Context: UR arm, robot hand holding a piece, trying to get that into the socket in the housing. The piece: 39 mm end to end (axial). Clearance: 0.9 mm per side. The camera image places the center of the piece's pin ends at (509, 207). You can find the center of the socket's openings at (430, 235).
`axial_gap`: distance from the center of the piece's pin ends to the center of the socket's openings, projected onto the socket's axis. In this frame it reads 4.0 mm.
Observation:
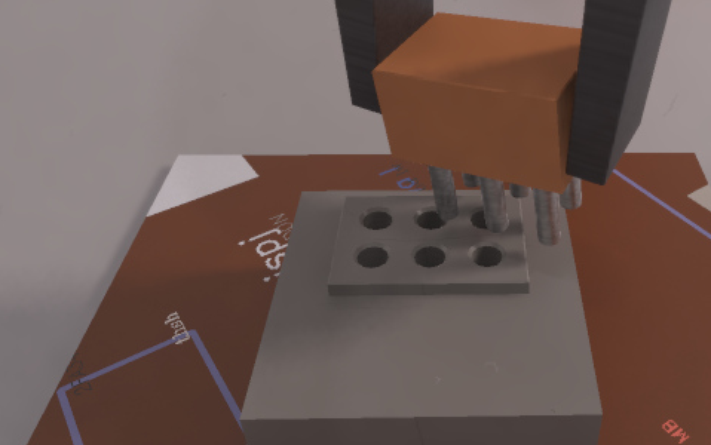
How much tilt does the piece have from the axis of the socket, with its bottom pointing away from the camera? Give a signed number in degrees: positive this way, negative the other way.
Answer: 1

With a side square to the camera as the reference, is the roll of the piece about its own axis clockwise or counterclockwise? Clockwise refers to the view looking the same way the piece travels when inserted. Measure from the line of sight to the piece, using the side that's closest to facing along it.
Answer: Clockwise

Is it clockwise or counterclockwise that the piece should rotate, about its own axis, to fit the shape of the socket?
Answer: Counterclockwise

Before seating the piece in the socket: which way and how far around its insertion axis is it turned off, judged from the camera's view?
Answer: clockwise 28°

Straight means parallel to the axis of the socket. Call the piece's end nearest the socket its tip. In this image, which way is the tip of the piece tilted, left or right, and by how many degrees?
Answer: Right, 7 degrees

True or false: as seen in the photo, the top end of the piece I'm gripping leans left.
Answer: True

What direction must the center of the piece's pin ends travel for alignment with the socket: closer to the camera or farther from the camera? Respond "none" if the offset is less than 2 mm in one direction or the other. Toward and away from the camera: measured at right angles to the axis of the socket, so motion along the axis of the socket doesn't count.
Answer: Closer

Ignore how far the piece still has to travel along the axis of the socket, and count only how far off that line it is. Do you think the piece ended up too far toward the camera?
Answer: No
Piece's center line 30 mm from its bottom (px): (494, 90)
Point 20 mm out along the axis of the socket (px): (427, 160)
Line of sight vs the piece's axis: 50°
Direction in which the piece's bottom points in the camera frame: [0.12, 0.78, 0.61]
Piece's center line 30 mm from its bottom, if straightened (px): (514, 87)
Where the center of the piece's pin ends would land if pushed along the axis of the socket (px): (508, 222)
